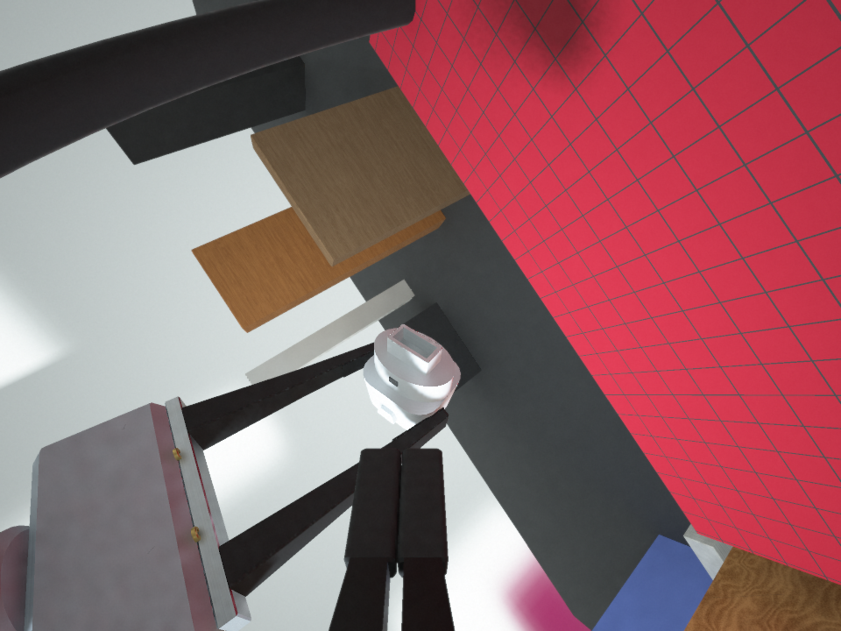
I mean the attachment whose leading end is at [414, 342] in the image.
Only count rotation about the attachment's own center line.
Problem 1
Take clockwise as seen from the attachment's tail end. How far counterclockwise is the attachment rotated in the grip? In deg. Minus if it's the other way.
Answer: -17
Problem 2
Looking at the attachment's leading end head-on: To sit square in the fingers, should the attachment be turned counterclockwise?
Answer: no
